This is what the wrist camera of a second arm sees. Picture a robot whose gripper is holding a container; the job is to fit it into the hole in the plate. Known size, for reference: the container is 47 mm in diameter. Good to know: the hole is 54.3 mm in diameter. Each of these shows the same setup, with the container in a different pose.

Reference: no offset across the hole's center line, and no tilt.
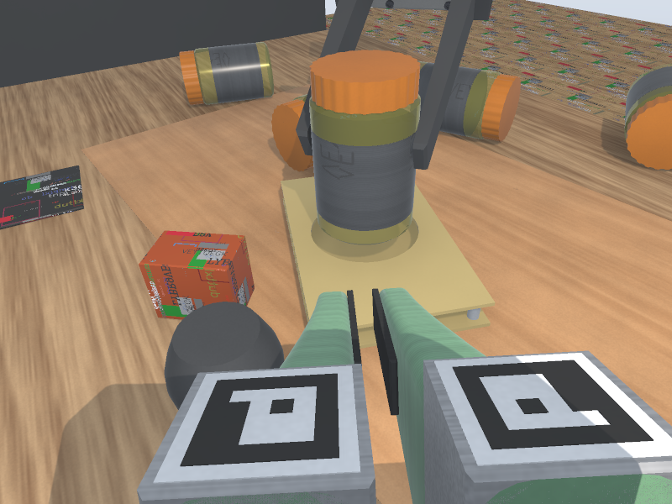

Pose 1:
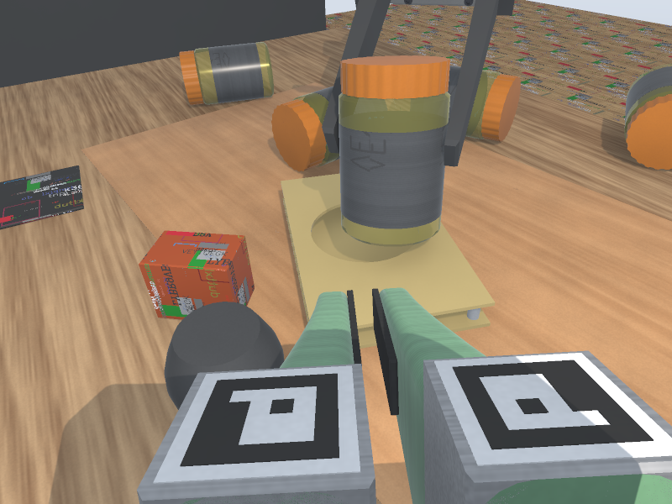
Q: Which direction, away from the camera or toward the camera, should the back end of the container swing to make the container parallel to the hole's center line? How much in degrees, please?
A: Toward, 11 deg

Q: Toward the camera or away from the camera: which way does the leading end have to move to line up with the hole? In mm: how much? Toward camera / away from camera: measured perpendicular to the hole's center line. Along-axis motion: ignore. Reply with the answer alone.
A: Away, 9 mm

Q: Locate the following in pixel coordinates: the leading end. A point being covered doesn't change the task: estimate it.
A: (390,227)

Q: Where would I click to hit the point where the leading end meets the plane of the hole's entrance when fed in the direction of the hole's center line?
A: (389,239)

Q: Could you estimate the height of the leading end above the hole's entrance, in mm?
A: 7 mm

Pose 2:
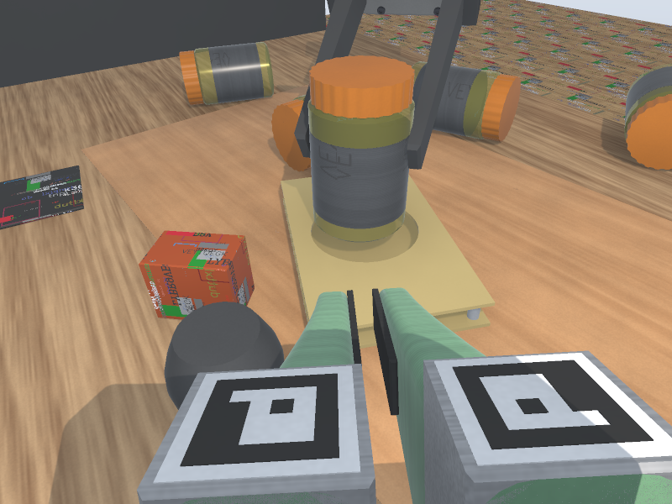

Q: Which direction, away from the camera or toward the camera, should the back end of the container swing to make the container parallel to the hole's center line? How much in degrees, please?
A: 0 deg

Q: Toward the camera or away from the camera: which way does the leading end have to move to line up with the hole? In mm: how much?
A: Toward, 9 mm

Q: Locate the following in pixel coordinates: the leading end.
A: (358,217)

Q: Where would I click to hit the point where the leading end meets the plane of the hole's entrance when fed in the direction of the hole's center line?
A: (358,219)

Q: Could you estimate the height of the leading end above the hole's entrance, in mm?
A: 1 mm

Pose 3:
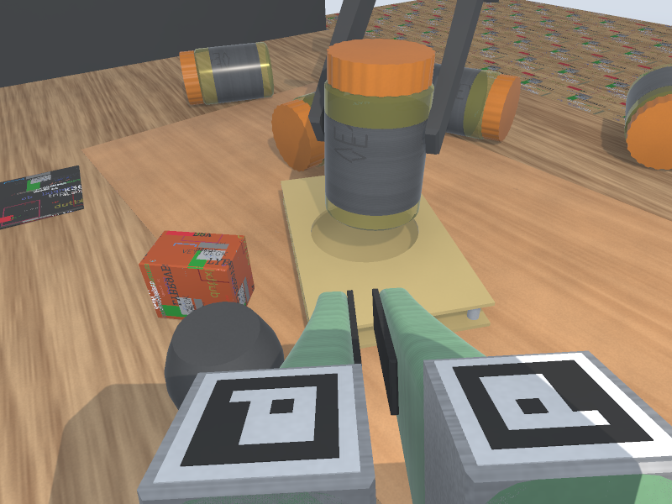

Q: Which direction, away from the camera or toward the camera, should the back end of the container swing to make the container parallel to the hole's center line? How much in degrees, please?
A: Toward, 2 deg

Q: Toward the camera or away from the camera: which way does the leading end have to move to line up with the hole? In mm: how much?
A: Toward, 6 mm

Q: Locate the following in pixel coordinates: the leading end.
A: (371,207)

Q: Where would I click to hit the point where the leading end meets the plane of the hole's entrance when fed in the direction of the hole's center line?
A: (371,222)

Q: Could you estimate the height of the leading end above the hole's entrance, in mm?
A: 9 mm

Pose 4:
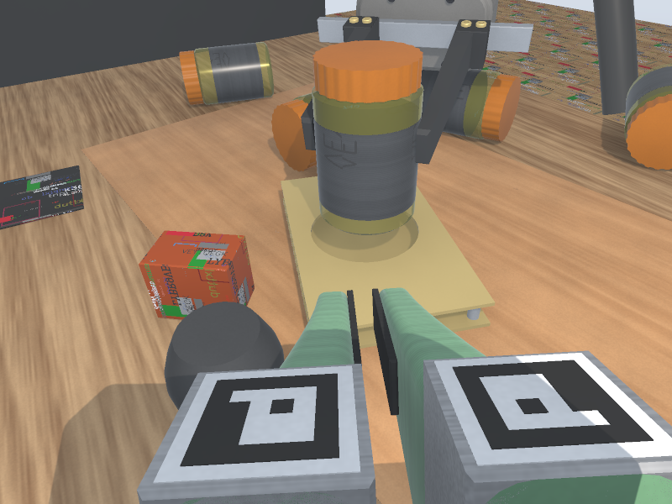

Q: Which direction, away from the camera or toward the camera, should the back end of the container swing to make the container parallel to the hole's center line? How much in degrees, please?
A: 0 deg

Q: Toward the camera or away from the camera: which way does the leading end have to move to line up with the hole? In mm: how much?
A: Toward, 3 mm

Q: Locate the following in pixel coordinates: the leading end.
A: (366,210)

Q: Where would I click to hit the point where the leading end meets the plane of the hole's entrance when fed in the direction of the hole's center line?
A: (366,224)

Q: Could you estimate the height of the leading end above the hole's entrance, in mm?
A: 9 mm

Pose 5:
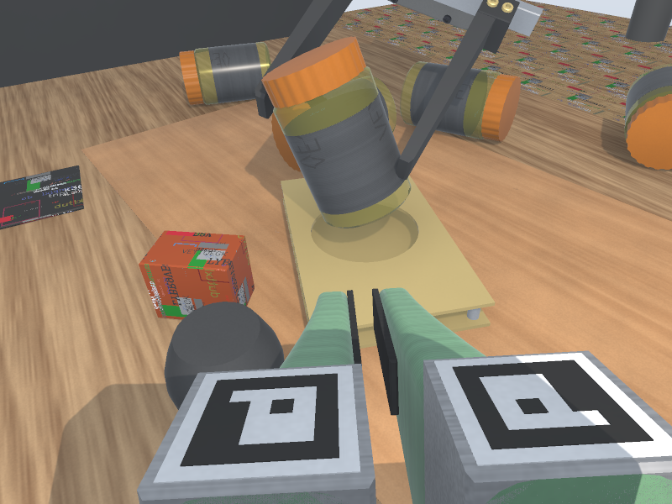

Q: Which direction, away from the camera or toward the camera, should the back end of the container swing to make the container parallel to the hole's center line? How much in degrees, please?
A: Toward, 5 deg

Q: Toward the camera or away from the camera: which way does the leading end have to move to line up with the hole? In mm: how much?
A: Toward, 8 mm

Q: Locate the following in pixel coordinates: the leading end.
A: (367,203)

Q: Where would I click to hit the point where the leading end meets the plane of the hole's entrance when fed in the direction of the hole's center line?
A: (367,219)

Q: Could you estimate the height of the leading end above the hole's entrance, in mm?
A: 10 mm

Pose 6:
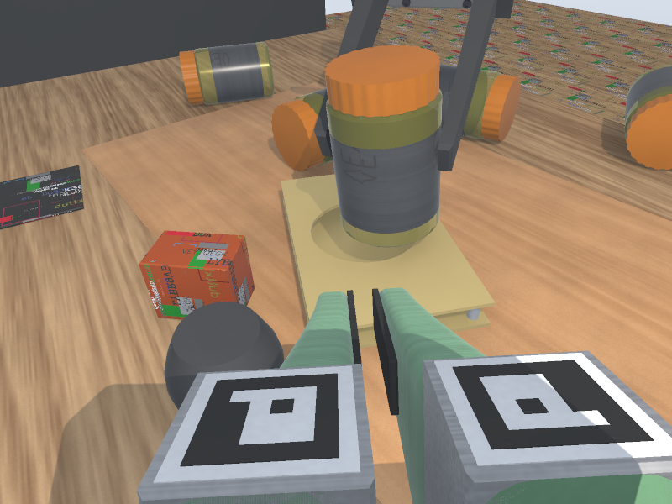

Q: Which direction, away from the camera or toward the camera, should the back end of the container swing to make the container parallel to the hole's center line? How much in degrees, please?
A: Away, 2 deg

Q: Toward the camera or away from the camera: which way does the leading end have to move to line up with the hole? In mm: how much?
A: Away, 4 mm

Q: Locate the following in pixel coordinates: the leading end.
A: (389,219)

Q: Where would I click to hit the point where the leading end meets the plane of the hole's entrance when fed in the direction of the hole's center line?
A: (389,233)

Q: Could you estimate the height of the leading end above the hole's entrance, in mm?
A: 8 mm

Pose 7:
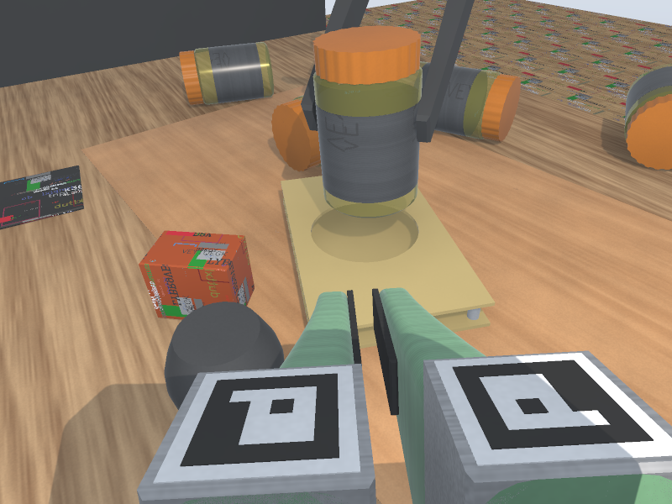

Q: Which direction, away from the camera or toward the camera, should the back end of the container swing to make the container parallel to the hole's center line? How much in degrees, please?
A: 0 deg

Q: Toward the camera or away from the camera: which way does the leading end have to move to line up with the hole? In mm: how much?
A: Toward, 11 mm

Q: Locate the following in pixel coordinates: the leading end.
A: (370,195)

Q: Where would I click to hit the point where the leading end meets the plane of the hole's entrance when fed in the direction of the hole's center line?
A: (370,216)

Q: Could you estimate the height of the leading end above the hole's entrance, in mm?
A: 13 mm
